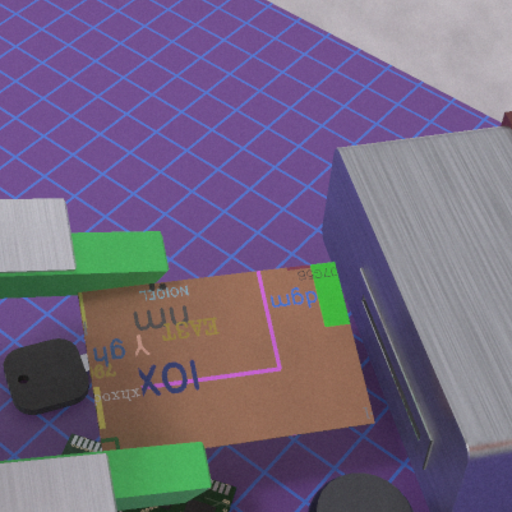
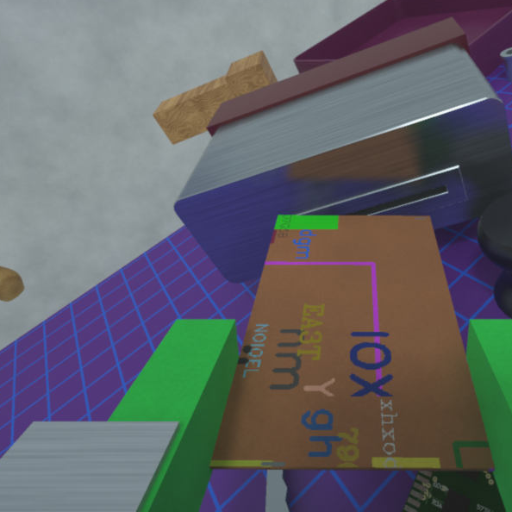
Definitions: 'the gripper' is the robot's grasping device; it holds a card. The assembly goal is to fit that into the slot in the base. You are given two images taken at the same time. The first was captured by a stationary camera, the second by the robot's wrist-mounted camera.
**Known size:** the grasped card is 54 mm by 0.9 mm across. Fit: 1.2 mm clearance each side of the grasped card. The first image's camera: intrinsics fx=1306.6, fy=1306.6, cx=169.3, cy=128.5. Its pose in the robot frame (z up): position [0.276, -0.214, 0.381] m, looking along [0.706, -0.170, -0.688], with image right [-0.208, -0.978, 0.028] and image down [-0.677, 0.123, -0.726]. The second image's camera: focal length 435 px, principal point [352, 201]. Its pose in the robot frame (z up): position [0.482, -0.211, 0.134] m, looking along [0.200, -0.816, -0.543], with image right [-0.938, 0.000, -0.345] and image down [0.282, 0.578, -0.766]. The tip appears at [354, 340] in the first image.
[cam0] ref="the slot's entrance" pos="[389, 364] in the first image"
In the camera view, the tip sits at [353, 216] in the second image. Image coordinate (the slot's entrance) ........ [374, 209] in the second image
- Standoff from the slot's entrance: 11 mm
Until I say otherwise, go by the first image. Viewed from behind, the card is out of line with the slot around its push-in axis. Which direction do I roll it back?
Counterclockwise
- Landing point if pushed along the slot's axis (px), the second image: [353, 198]
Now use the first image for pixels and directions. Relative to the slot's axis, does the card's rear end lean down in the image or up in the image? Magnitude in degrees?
Up, 1°
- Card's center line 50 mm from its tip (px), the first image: [203, 360]
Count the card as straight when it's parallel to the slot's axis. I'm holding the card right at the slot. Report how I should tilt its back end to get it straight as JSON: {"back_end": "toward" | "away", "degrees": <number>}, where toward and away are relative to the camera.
{"back_end": "away", "degrees": 3}
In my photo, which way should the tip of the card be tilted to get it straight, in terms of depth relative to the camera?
Toward the camera
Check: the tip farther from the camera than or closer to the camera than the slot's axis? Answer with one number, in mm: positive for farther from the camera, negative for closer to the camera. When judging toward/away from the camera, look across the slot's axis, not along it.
-3
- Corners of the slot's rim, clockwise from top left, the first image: [363, 294], [420, 434], [418, 440], [361, 300]
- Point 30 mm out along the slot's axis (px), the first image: [300, 378]
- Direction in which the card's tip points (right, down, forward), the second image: [0.01, -0.53, 0.85]
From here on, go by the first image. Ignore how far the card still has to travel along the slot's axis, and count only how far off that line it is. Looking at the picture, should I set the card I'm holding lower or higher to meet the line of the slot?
lower
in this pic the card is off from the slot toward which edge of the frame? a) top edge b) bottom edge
a
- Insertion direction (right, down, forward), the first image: [0.98, -0.12, 0.17]
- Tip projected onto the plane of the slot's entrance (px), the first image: [387, 335]
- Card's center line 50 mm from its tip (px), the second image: [352, 323]
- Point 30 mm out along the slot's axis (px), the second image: [378, 264]
